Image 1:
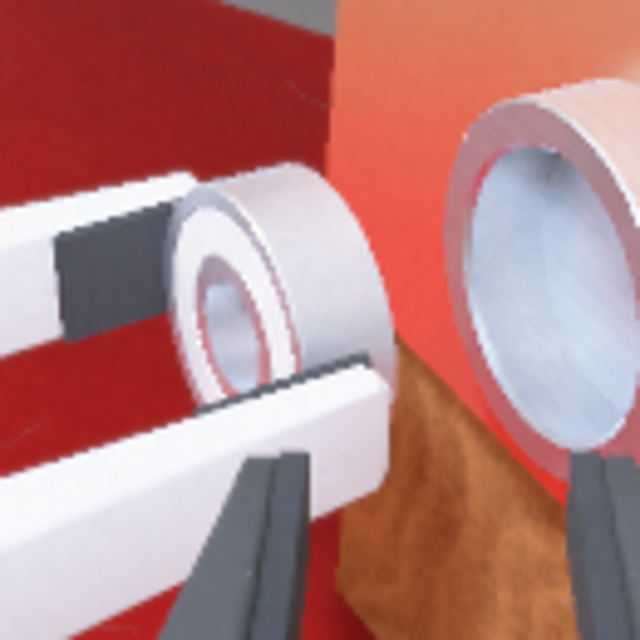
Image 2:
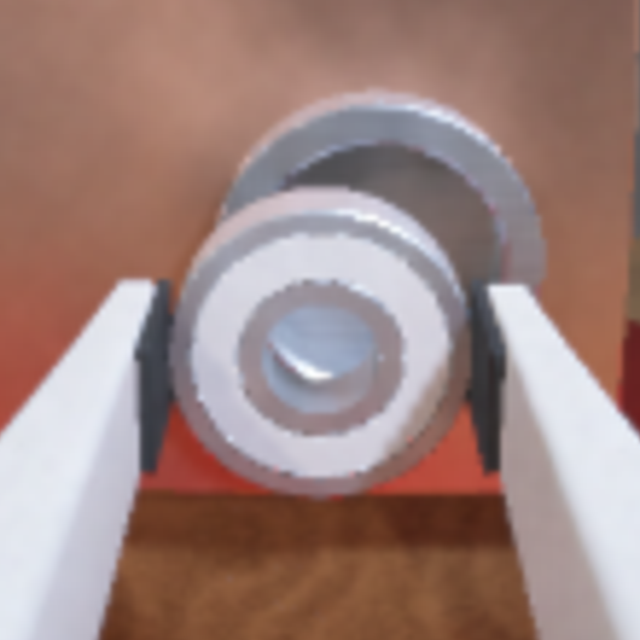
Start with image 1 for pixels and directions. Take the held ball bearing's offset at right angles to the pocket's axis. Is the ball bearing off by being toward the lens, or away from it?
Away from the lens, 6.1 mm.
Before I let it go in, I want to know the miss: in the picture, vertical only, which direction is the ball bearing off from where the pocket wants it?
Up
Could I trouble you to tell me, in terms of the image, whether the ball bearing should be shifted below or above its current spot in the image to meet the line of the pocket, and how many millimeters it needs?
Below, 5.1 mm
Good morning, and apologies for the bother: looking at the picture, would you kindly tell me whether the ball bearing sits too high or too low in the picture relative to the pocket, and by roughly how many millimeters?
Too high, by 5.1 mm
